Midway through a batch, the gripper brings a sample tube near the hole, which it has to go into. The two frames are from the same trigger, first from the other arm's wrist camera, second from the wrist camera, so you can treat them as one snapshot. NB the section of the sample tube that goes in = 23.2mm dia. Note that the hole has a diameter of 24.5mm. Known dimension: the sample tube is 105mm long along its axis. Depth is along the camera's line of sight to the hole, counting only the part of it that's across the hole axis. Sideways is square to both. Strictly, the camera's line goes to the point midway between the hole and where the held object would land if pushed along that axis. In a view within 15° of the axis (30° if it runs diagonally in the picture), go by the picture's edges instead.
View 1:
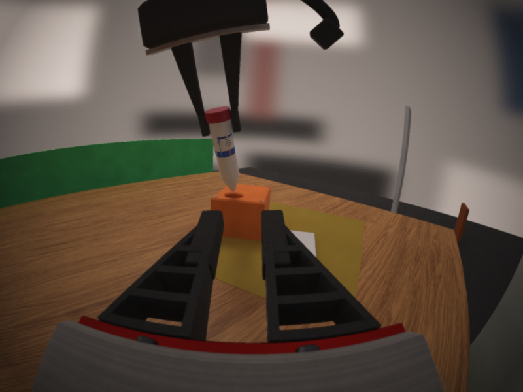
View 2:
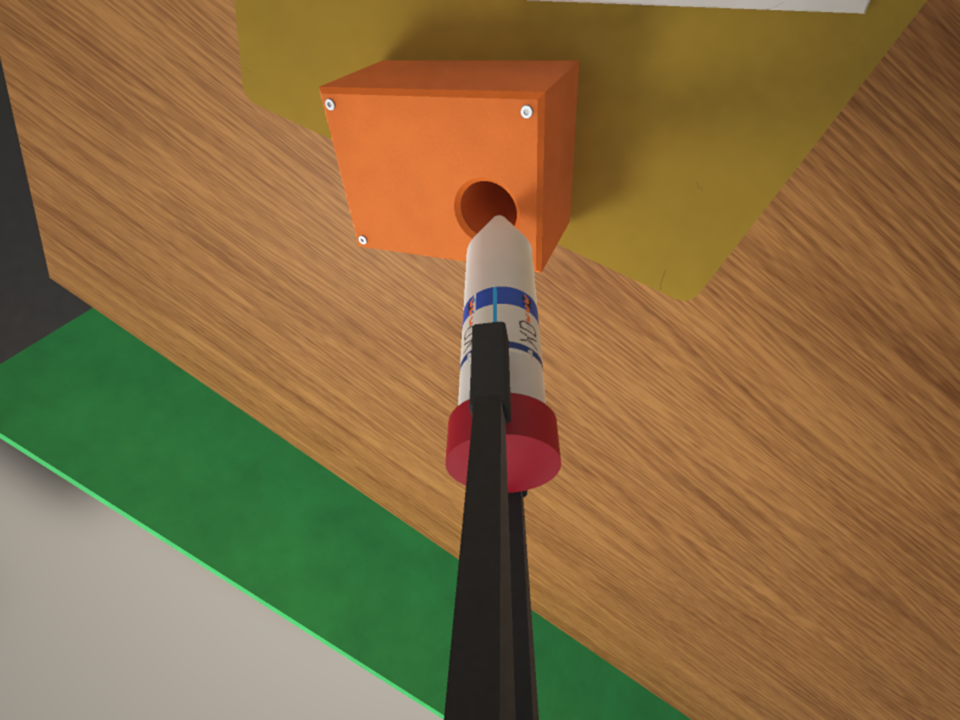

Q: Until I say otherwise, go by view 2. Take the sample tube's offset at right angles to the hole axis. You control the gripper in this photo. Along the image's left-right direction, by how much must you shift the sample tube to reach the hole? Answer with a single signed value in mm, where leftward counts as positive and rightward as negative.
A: +6.0 mm

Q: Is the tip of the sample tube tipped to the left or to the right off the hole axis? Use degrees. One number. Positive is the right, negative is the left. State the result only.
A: -20

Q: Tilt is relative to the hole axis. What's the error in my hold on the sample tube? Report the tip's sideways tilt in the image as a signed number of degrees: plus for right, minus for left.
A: -20°

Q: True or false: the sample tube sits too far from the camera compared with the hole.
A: False

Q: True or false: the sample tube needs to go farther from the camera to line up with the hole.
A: True
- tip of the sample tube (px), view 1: x=233, y=190
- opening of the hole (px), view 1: x=233, y=195
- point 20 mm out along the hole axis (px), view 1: x=234, y=180
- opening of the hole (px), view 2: x=486, y=213
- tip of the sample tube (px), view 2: x=498, y=222
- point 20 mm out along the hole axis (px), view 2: x=467, y=235
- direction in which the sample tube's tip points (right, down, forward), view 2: [0.02, -0.75, 0.66]
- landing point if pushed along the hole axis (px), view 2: x=506, y=212
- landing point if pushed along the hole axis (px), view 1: x=233, y=196

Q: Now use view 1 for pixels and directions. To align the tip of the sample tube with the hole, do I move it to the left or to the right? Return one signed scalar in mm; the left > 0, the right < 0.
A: -1.0
